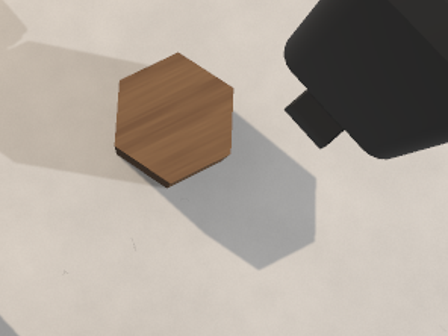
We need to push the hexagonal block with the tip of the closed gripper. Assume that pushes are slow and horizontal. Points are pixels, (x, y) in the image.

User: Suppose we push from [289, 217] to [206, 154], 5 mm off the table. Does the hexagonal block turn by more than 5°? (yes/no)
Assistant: no

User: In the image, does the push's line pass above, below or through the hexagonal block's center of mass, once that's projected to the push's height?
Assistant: Through it

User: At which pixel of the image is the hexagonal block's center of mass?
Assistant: [172, 122]

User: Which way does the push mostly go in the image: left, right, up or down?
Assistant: left
